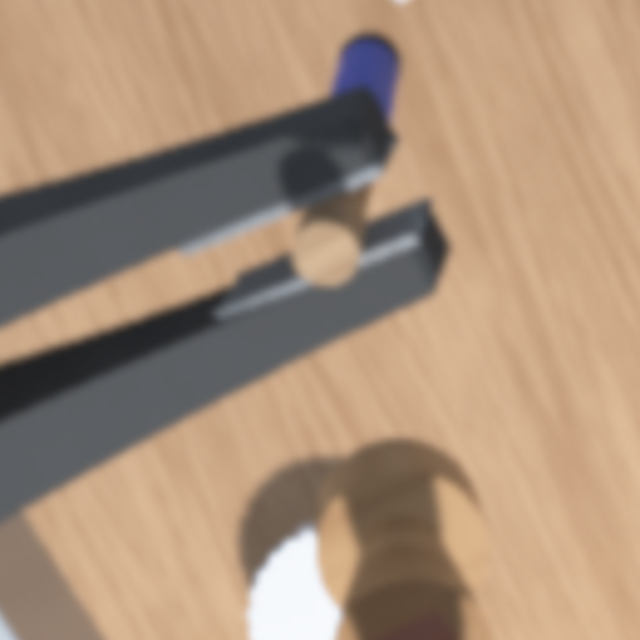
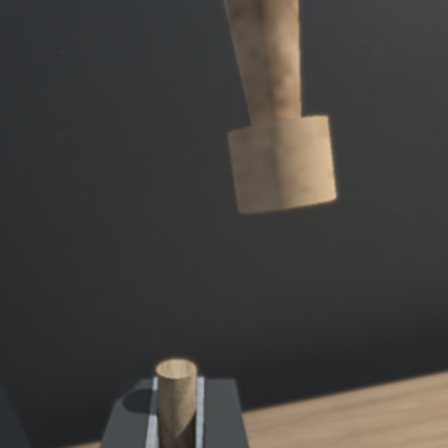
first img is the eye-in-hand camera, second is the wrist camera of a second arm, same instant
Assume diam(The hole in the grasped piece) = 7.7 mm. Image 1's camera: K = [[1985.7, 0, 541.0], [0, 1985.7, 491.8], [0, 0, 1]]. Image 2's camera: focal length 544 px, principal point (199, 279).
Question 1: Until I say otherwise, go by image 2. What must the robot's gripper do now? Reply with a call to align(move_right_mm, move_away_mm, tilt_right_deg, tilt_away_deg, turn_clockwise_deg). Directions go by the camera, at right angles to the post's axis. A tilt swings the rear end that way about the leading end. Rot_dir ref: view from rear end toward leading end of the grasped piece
align(-19.2, -2.0, 9, -8, 0)

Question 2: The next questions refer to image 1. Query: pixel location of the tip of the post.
(325, 254)

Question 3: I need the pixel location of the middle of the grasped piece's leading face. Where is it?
(398, 516)

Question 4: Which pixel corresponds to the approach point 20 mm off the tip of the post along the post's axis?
(310, 320)

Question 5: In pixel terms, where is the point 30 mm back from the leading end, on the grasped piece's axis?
(408, 608)

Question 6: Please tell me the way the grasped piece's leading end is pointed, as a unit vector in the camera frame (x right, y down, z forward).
[-0.10, -0.25, 0.96]

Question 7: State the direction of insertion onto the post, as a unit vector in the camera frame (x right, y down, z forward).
[-0.02, -0.44, 0.90]

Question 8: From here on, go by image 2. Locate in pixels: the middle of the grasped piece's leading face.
(286, 206)

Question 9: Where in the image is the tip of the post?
(176, 368)

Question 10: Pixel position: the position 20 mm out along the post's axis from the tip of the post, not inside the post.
(174, 266)

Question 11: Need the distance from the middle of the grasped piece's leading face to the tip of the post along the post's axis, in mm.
30.4 mm

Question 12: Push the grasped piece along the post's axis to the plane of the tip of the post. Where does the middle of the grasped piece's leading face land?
(279, 365)

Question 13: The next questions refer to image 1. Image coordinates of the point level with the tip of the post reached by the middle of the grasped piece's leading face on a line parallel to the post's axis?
(410, 396)

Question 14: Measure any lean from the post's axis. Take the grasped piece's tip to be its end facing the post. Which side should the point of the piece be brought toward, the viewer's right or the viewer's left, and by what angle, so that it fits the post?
The viewer's right, 2°

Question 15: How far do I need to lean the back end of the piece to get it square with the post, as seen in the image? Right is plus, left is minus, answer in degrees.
-2°
